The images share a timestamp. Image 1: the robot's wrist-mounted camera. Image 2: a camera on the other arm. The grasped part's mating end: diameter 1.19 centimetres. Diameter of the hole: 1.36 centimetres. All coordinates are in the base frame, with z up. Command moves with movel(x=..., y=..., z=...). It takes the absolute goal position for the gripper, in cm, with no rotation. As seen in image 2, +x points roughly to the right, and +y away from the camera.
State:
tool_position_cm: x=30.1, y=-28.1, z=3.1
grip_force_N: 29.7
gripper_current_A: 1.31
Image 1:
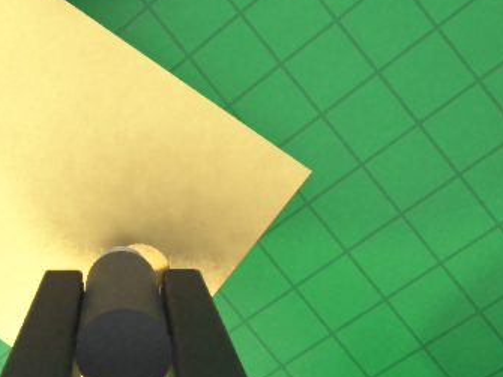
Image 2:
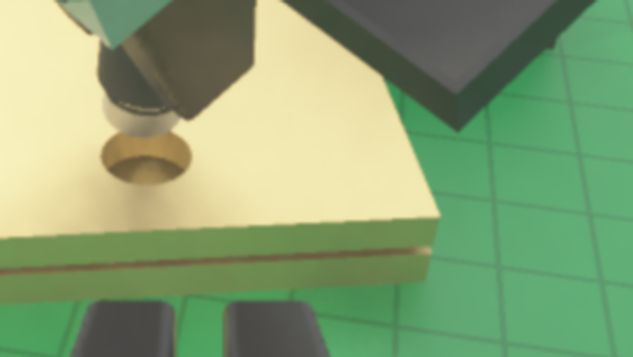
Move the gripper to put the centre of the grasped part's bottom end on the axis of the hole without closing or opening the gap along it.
movel(x=30.1, y=-28.5, z=3.1)
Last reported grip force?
29.7 N
